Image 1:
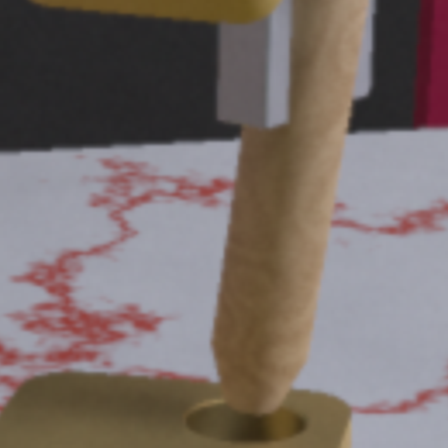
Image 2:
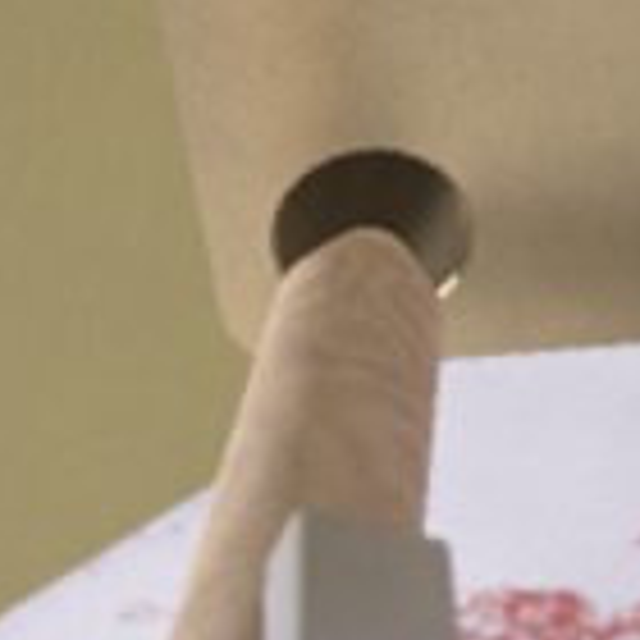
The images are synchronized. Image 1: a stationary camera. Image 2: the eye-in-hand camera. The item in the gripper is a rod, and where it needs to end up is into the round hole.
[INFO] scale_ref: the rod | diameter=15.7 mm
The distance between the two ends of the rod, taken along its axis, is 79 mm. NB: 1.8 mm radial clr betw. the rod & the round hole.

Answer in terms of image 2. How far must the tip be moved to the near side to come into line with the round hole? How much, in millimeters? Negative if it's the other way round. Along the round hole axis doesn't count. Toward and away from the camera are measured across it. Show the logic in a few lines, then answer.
Image 2: tip at (369, 271), round hole at (372, 240)
Image 1: tip at (251, 400), round hole at (245, 419)
Let g be the gap along the axis, d the offset away from image 2's camera, and s the offset to the right in image 2
s ≈ -0.6 mm
In image 2 it looks 2.9 mm out along the axis: 0.57 g + 0.82 d = 2.9
In image 1 it looks 3.2 mm out along the axis: 0.93 g + 0.35 d + 0.06 s = 3.2
Solving: g = 2.9 mm, d = 1.5 mm
Answer: 1.5

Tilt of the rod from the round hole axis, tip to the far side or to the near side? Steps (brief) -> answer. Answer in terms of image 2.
If it were straight, the rod would be seen about 36° from end-on
It's seen about 29° from end-on
Its tail end leans 36 - 29 = 7° to the near side, so its tip points to the far side
Answer: Far side

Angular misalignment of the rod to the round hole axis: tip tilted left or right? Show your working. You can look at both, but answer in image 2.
Tip at (369, 271)
30 mm back along its center line: (330, 459)
If it were straight, that would be at (384, 496)
The difference has a component of 50.5 px left
At about 12.61 px/mm, that's 50.5 / 12.61 = 4.0 mm
Its tail end leans asin(4.0 / 30) = 8° that way, so its tip points right
Answer: Right
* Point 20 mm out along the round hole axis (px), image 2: (383, 374)
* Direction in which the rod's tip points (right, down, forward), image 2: [0.13, -0.65, 0.75]
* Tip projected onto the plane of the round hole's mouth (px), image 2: (367, 253)
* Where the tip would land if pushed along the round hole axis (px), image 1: (250, 417)

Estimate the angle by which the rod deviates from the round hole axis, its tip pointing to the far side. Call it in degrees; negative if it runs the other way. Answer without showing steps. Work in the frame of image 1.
9
